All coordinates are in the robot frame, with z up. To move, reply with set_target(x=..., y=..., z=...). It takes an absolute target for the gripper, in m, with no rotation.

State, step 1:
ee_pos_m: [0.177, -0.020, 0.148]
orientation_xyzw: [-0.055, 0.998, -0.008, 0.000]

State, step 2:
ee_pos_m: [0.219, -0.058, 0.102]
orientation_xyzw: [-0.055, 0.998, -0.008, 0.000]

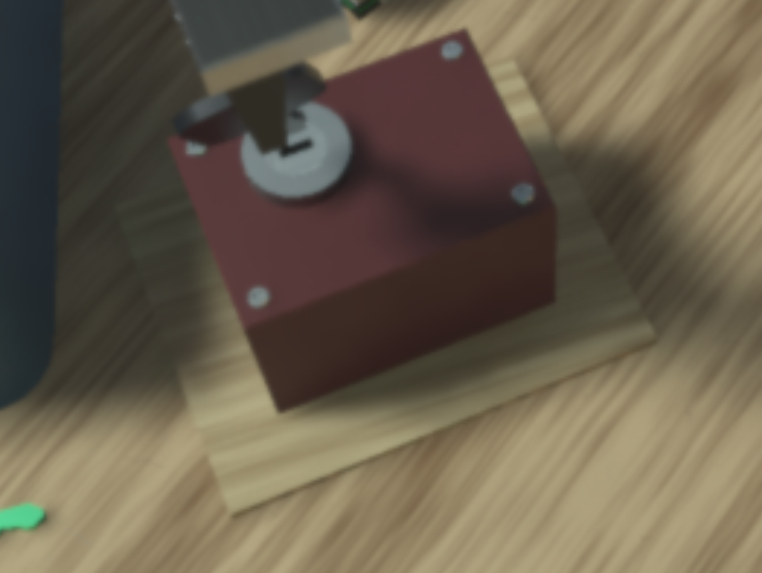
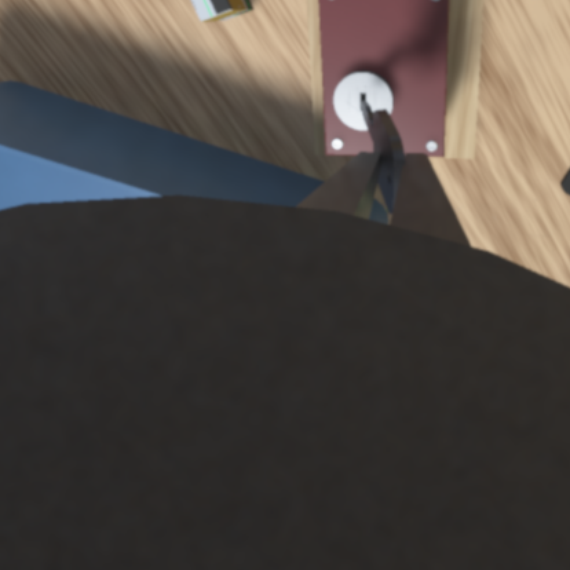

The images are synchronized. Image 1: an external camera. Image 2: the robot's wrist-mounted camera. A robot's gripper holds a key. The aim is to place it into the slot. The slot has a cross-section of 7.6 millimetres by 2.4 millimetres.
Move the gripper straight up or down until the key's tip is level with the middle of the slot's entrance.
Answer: set_target(x=0.219, y=-0.058, z=0.091)

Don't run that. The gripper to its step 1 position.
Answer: set_target(x=0.177, y=-0.020, z=0.148)
